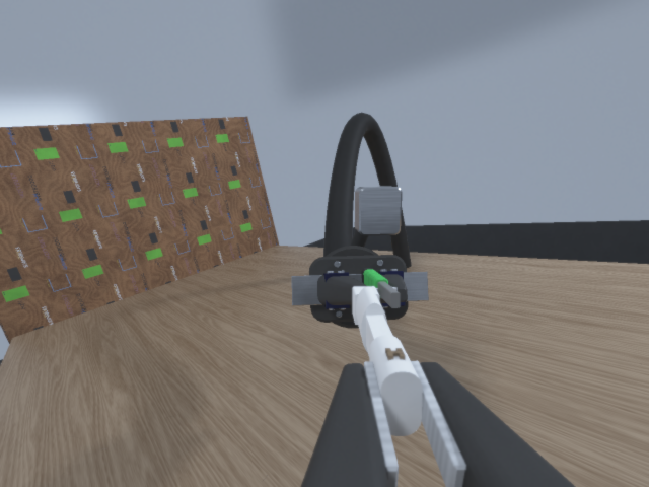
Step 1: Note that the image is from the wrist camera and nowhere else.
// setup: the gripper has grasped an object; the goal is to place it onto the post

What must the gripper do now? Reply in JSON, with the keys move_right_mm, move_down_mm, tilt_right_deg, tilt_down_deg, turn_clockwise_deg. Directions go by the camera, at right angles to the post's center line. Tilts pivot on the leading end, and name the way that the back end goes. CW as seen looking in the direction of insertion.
{"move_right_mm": 15.7, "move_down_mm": 0.8, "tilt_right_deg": 4, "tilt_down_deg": -4, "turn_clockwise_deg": 0}

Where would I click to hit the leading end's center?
(363, 300)

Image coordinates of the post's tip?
(395, 300)

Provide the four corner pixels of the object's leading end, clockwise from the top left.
(352, 286), (375, 286), (375, 314), (352, 314)

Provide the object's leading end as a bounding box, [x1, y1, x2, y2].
[352, 286, 375, 314]

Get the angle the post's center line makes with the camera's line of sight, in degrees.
22

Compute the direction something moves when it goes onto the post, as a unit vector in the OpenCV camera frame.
[-0.07, -0.10, 0.99]

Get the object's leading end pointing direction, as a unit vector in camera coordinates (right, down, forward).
[0.01, -0.17, 0.99]

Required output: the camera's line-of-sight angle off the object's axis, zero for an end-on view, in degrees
20

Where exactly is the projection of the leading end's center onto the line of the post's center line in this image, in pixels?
(396, 301)

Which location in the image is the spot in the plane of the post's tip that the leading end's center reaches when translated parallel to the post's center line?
(363, 299)
